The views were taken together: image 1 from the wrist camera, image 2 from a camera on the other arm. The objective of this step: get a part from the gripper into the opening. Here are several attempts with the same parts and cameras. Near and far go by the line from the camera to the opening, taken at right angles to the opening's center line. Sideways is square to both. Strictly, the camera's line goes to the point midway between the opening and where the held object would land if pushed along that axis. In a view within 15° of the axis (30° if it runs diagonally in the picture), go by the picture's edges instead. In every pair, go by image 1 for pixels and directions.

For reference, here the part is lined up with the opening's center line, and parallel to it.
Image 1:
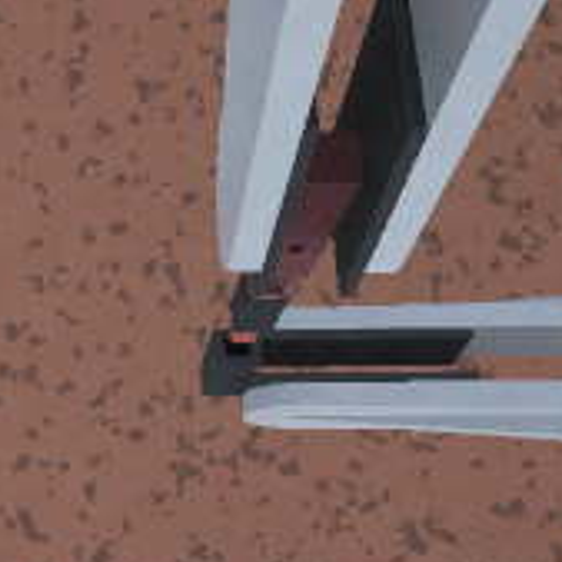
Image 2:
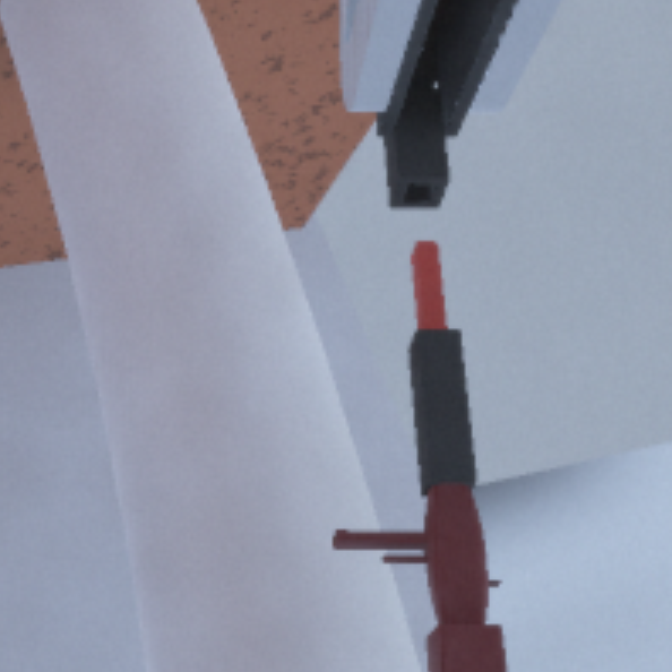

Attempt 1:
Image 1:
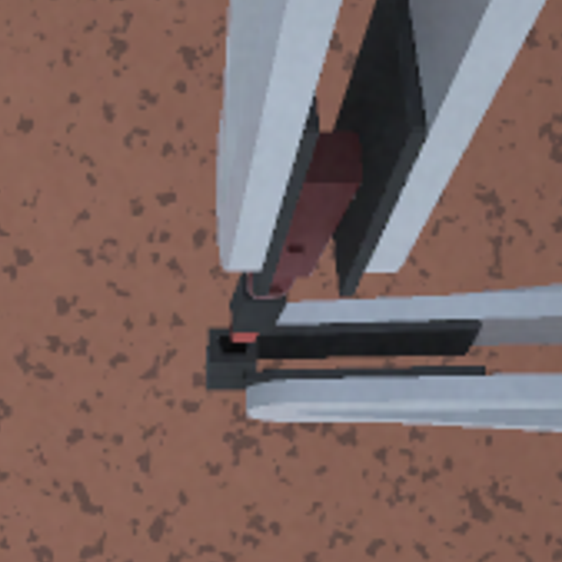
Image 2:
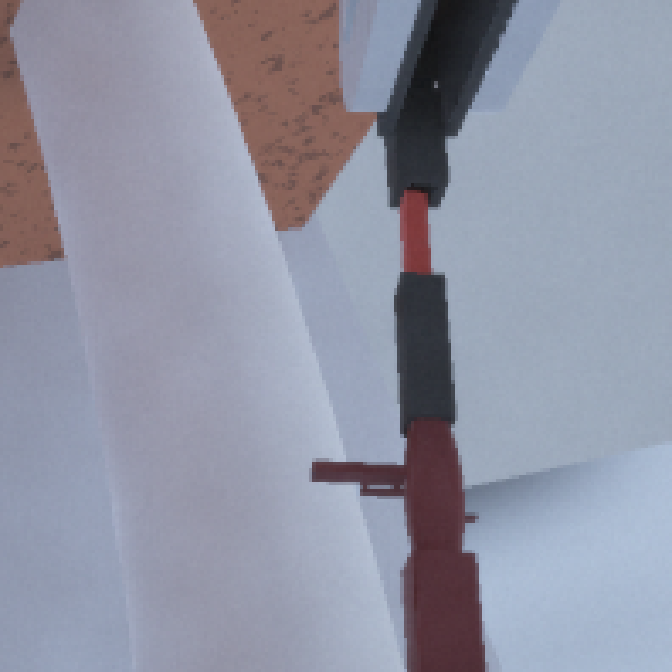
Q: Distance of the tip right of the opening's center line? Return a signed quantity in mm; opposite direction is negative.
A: 1
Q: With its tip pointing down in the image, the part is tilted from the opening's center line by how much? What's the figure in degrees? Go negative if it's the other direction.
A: 2.1
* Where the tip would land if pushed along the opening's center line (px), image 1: (242, 338)

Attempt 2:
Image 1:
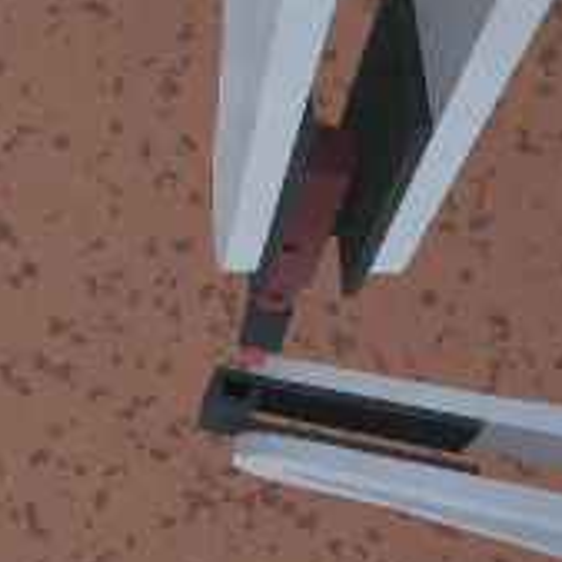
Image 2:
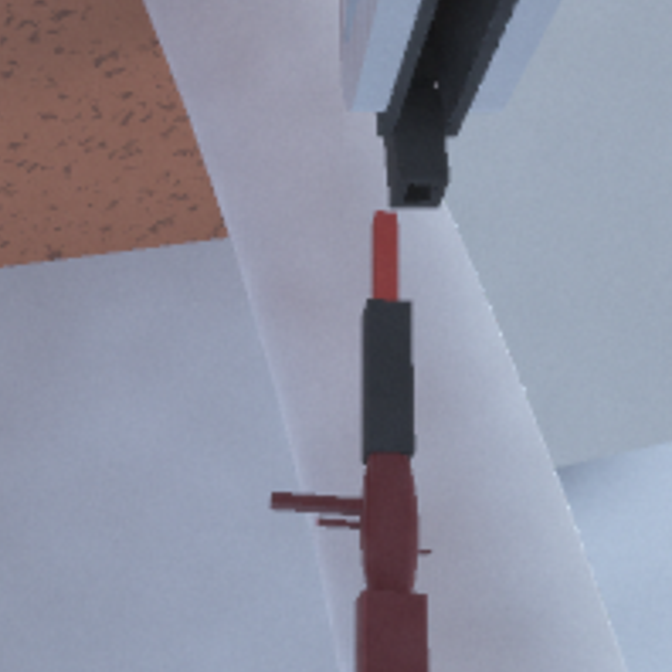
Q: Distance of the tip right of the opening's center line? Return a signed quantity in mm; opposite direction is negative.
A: 0
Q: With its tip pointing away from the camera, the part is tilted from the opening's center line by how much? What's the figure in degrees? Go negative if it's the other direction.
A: -2.5
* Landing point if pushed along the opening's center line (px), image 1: (250, 363)

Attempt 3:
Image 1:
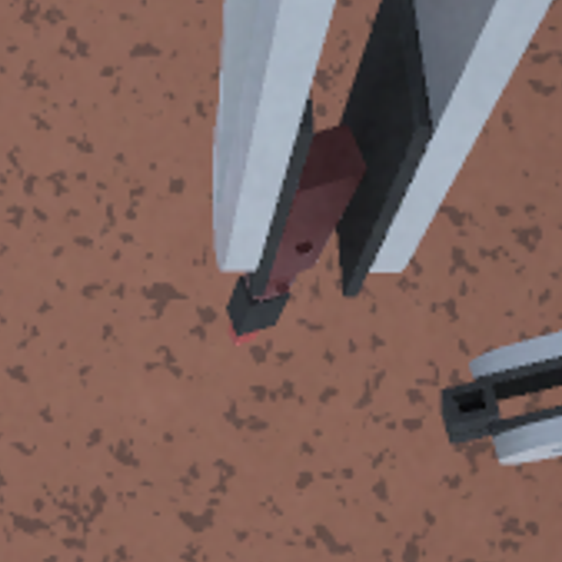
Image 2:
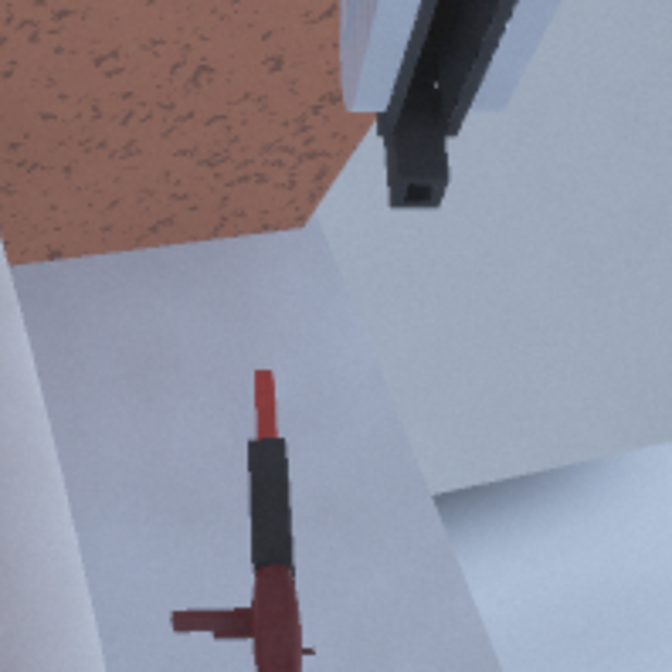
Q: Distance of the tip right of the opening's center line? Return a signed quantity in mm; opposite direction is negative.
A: -33
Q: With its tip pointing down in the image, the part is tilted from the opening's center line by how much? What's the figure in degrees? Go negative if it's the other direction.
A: 2.7
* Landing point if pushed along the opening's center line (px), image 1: (251, 349)

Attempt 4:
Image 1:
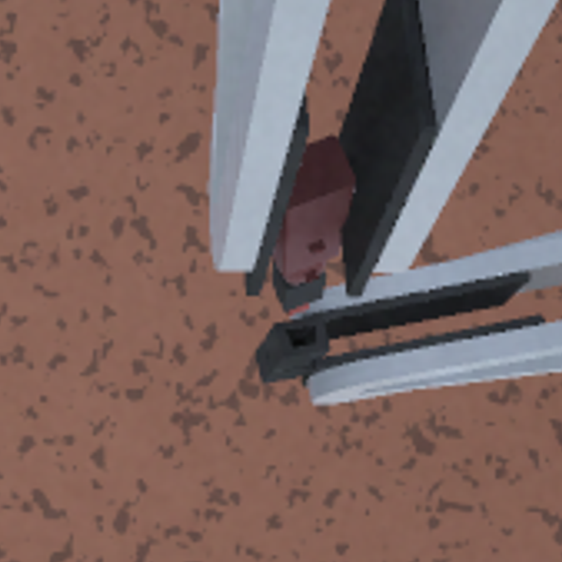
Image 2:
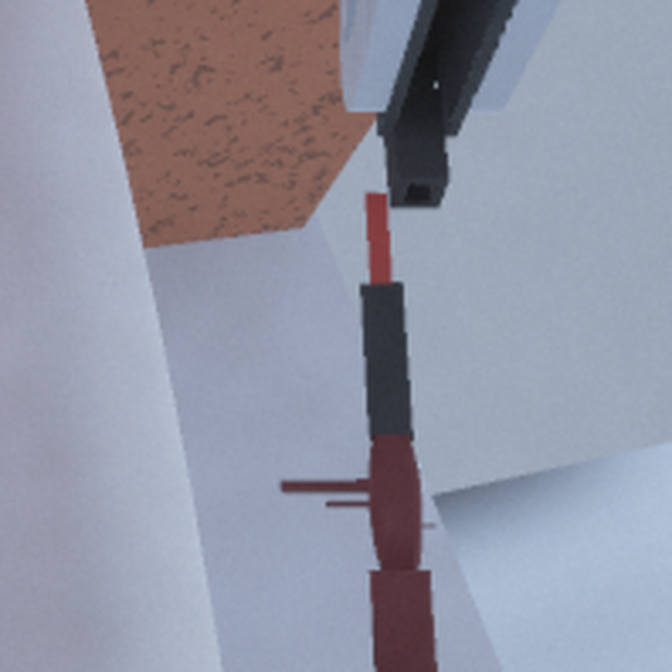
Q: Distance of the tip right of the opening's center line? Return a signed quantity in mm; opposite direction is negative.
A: -1
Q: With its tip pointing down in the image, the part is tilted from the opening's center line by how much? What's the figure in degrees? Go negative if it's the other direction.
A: -1.9
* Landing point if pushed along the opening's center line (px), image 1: (295, 306)
